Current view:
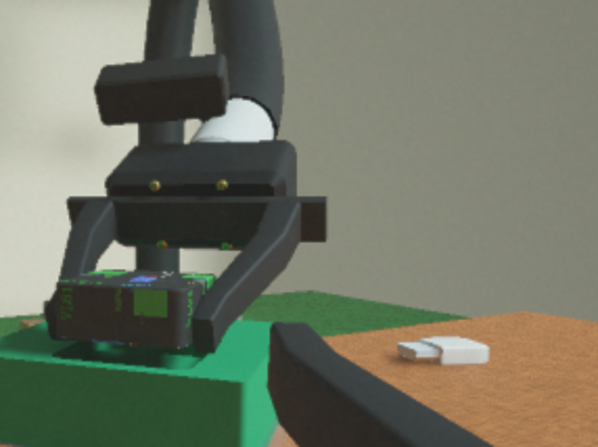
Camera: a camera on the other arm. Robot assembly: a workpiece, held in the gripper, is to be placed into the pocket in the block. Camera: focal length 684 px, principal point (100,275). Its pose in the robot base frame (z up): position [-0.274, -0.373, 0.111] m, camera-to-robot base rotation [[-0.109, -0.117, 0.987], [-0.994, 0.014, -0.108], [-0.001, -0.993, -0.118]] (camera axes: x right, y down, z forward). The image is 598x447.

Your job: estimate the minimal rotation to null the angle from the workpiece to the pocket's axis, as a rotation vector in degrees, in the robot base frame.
[0, 0, 0]
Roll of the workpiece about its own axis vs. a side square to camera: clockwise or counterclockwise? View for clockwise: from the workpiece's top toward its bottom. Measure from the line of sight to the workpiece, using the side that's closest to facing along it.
Clockwise
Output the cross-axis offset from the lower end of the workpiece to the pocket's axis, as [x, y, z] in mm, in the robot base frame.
[1.1, -0.6, 0.0]
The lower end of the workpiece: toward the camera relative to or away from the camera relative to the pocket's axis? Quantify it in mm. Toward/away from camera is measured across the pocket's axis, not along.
Unclear from this view: probably between 13.0 mm toward and 3.0 mm away. I'd look again from closer, or from another side.
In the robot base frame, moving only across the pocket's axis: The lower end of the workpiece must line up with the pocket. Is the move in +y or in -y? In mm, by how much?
-y, 0.6 mm
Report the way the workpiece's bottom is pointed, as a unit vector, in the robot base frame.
[0.00, 0.00, -1.00]
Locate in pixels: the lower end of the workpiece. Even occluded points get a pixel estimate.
(138,331)
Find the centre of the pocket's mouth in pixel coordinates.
(139,348)
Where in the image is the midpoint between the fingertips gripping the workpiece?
(126,330)
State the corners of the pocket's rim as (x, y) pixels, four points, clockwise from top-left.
(45,357), (101,330), (224,340), (189,371)
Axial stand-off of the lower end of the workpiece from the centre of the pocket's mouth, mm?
7.2 mm
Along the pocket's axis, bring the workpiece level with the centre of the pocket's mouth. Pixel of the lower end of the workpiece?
(138,348)
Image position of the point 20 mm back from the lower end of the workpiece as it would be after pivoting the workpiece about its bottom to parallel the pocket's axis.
(139,282)
